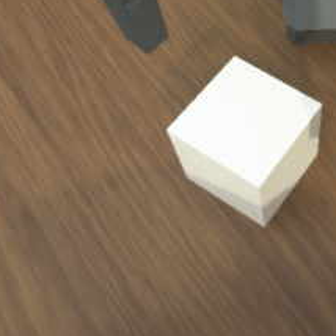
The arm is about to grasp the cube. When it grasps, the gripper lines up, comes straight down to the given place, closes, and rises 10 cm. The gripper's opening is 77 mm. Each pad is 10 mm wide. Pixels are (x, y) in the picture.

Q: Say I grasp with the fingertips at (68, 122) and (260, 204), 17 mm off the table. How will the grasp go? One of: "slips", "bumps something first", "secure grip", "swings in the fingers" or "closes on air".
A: bumps something first
